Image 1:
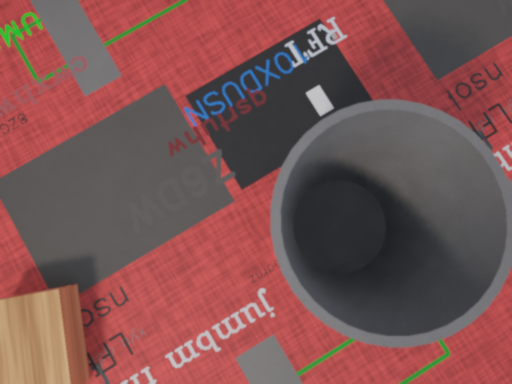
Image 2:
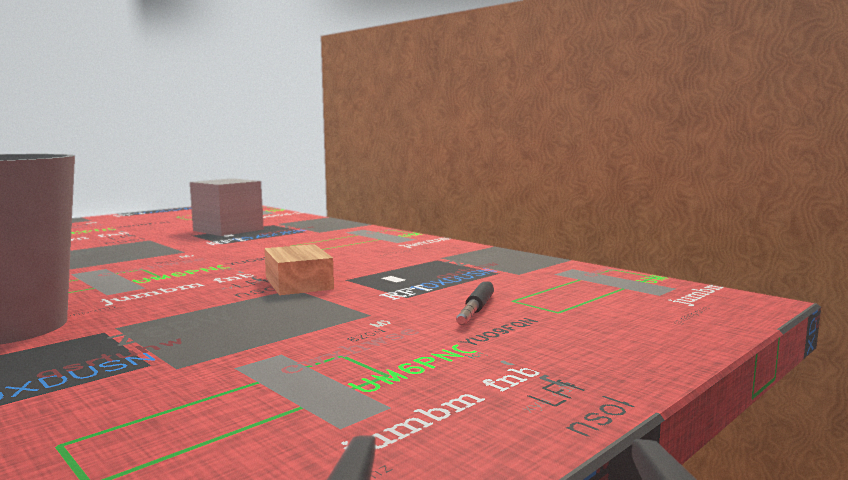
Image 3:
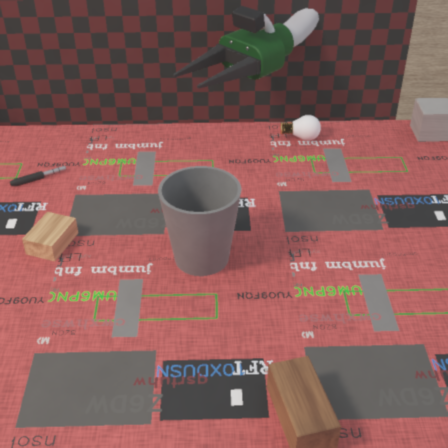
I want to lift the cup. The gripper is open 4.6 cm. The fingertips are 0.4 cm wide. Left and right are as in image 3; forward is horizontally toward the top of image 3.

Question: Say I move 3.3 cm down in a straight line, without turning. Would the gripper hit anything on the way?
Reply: Yes
